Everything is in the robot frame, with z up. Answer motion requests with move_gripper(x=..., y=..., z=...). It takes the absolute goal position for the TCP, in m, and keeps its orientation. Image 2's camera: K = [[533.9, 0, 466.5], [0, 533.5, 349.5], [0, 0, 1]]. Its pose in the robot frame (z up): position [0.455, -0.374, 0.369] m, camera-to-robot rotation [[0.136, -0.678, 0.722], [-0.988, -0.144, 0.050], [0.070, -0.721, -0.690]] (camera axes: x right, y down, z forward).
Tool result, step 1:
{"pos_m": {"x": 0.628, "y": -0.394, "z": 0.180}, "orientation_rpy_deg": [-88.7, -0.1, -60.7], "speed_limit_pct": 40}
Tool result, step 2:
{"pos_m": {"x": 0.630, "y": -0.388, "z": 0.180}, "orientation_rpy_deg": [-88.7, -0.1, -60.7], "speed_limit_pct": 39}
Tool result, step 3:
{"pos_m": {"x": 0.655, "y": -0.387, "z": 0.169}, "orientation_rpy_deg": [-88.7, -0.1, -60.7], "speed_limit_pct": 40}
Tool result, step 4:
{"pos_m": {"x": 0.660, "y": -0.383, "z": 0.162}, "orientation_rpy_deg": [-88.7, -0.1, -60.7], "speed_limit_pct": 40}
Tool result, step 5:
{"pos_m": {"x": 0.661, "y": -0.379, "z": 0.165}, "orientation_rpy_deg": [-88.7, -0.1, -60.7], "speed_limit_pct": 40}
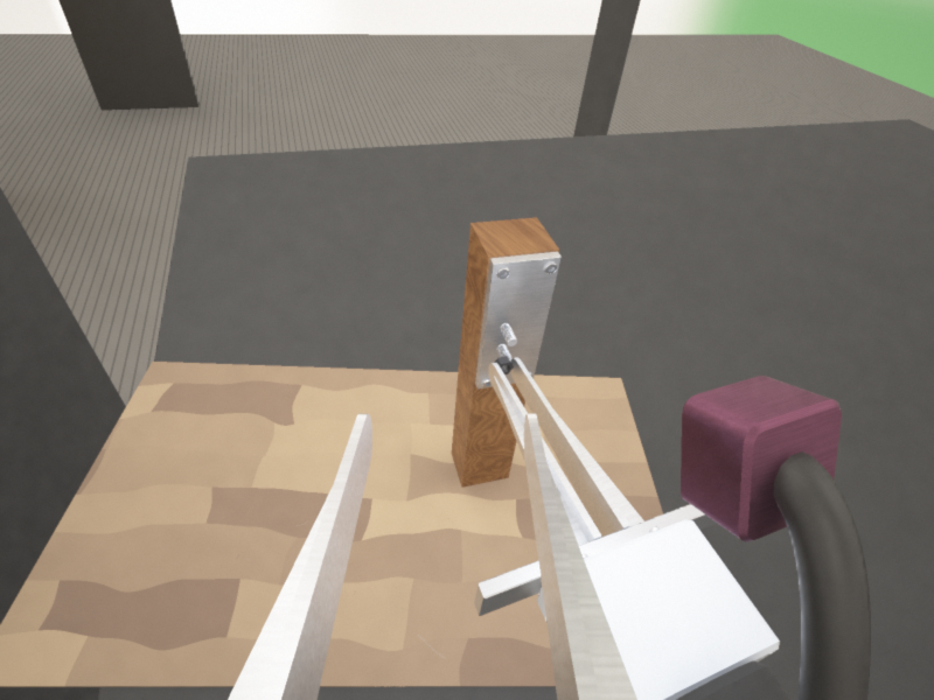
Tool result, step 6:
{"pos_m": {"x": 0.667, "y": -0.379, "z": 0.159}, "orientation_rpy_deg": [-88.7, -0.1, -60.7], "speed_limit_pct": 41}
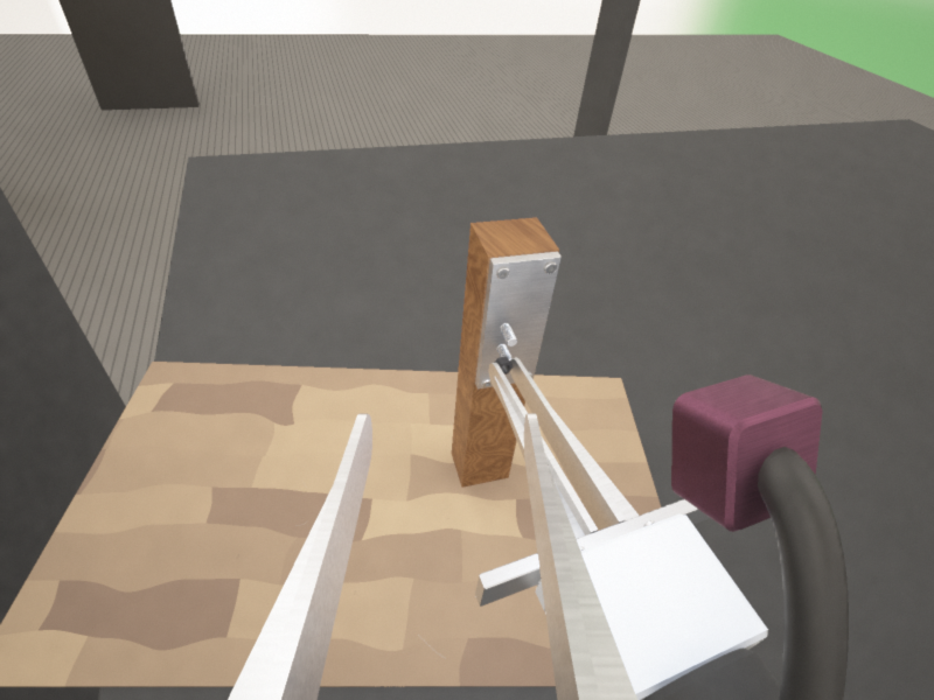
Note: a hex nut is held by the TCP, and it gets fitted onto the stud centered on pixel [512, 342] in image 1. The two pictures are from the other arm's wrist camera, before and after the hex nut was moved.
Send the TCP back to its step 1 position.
move_gripper(x=0.628, y=-0.394, z=0.180)
